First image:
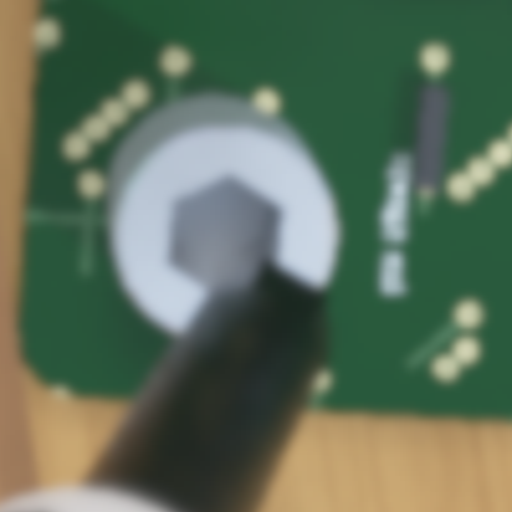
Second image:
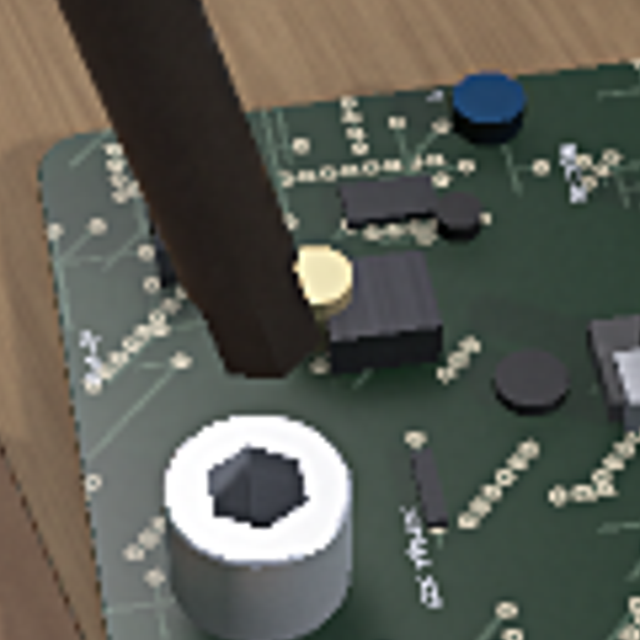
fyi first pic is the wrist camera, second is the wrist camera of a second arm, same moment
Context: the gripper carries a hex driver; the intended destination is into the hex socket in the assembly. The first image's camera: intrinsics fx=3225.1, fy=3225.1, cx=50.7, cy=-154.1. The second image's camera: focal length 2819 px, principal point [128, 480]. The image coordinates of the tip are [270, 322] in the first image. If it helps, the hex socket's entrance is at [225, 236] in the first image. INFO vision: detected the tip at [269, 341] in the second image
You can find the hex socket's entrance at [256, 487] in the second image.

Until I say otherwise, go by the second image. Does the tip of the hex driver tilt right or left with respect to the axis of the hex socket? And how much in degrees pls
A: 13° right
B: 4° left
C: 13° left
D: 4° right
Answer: A
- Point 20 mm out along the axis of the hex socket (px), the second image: [252, 344]
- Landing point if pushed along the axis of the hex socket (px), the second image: [273, 493]
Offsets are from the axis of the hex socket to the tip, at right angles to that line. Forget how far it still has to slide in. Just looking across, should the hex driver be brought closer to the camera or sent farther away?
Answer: farther away
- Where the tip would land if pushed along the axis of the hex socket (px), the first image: [241, 249]
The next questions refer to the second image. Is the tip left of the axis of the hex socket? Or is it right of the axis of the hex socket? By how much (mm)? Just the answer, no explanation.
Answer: 1.5 mm right
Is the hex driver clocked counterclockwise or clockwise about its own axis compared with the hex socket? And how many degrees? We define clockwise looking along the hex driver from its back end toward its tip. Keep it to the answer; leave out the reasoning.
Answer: 6° counterclockwise
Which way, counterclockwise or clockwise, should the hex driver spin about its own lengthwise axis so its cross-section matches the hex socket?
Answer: Clockwise
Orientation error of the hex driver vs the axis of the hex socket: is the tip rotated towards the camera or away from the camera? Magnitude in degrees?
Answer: 2° away
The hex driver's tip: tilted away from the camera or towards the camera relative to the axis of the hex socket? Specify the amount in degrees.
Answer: 2° away
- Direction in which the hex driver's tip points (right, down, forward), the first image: [0.20, -0.09, 0.98]
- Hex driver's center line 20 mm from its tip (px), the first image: [229, 396]
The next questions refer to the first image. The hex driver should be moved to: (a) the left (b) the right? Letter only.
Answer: a
